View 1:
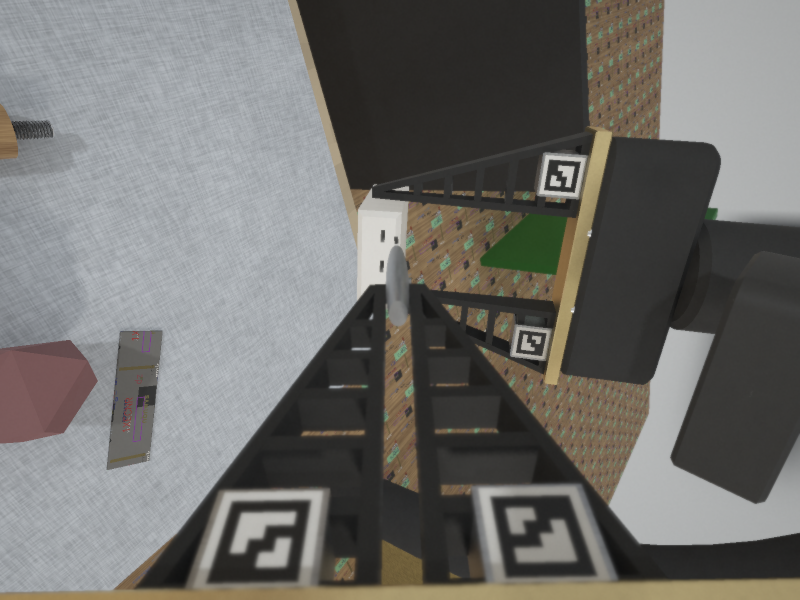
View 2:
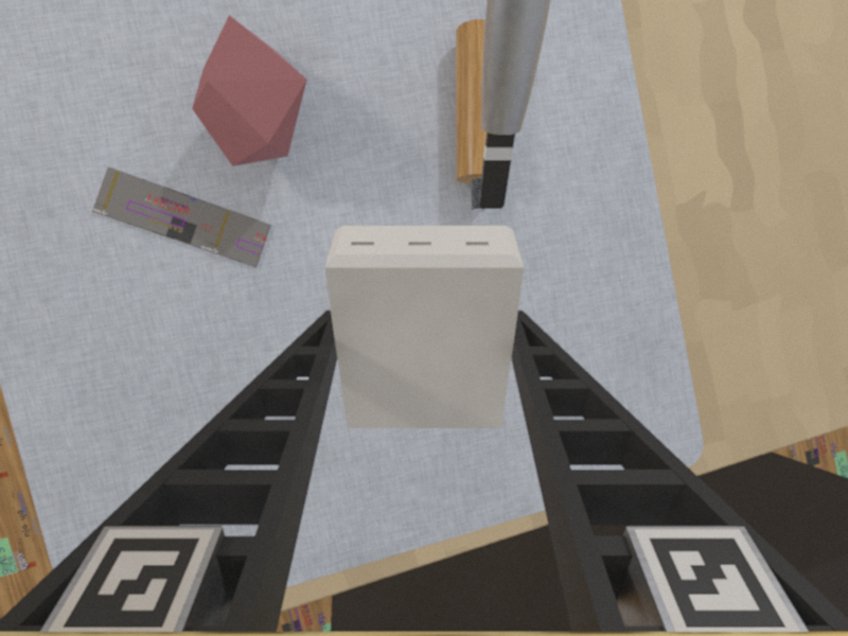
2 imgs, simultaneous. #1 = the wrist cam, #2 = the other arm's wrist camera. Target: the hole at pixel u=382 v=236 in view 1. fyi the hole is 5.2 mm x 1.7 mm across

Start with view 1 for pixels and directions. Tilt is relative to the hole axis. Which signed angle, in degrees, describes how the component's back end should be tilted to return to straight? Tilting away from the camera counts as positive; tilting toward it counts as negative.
+2.9°
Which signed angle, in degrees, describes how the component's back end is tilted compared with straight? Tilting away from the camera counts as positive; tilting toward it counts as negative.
-2.9°
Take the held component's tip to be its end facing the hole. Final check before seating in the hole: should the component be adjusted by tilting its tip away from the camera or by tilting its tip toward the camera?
It should be adjusted by tilting its tip 2.9° toward the camera.
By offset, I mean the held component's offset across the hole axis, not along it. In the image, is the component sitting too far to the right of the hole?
Yes
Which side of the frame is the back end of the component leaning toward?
Right
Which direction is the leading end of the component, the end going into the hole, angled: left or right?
left
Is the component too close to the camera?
Yes.
